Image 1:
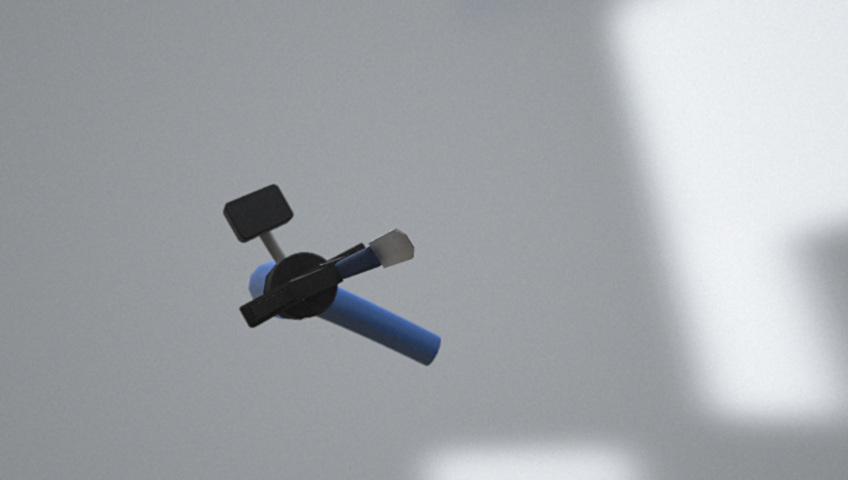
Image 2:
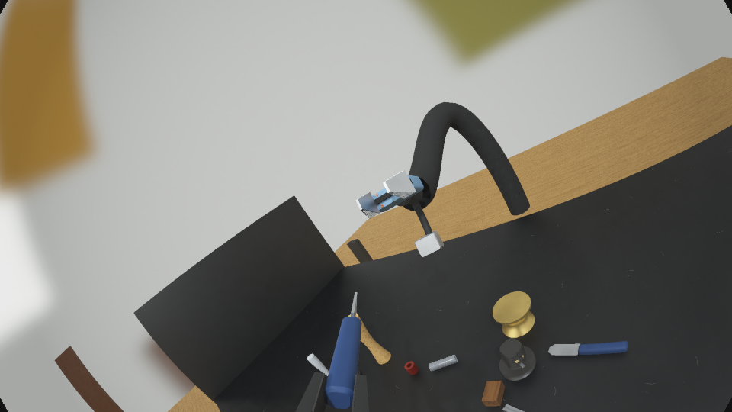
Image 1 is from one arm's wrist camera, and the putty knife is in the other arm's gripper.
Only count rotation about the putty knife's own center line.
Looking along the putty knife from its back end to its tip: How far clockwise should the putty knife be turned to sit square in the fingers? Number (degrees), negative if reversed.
-4
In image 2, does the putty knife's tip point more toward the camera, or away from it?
away
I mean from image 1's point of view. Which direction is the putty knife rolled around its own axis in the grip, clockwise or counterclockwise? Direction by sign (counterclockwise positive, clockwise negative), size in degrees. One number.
4
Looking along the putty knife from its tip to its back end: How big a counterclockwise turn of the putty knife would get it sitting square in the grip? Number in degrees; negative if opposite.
-4
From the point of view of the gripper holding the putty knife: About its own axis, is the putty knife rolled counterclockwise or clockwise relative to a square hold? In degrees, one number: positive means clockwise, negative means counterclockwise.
4
